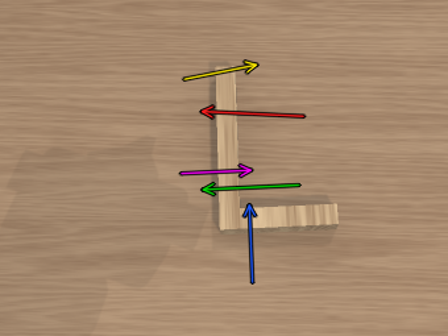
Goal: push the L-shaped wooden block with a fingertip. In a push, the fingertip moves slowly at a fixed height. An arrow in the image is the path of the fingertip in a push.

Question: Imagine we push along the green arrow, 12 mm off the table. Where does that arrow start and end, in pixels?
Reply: From (299, 185) to (203, 189)

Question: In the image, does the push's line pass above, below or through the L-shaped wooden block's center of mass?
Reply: Below it

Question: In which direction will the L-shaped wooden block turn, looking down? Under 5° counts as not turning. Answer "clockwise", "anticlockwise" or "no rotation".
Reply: clockwise
